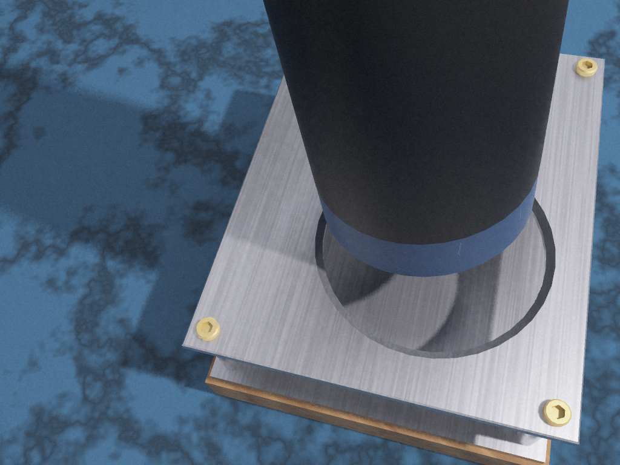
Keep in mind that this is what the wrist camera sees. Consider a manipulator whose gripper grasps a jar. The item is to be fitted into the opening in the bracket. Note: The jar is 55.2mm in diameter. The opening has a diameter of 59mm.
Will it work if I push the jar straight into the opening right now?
No. Swing the jar's tail end 7° right and 6° closer to the camera, pivoting on its lower end. Move the jar 4.2 mm right and 11.8 mm closer to the camera. Then push it straight in.

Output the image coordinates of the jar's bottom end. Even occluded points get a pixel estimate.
(424, 192)

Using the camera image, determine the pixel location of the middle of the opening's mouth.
(432, 243)

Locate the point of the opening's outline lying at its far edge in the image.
(446, 153)

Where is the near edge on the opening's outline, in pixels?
(415, 348)

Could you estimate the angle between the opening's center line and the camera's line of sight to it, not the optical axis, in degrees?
28

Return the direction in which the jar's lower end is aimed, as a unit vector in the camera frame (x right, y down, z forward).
[0.19, 0.58, 0.79]

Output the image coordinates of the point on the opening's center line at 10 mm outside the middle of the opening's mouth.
(435, 225)

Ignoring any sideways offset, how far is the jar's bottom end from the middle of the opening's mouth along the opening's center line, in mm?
5.5 mm

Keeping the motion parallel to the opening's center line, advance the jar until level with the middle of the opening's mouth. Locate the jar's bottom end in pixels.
(423, 203)
